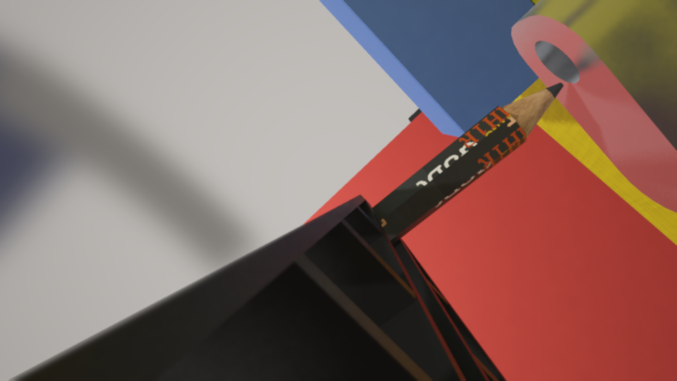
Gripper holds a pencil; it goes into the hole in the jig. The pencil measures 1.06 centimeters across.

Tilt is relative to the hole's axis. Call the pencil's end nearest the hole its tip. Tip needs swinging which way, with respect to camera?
Away from the camera.
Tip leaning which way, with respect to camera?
Toward the camera.
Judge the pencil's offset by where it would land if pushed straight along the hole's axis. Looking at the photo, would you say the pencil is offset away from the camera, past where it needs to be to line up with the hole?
Yes
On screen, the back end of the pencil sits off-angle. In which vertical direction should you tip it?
Down
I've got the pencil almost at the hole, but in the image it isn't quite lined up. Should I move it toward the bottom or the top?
top
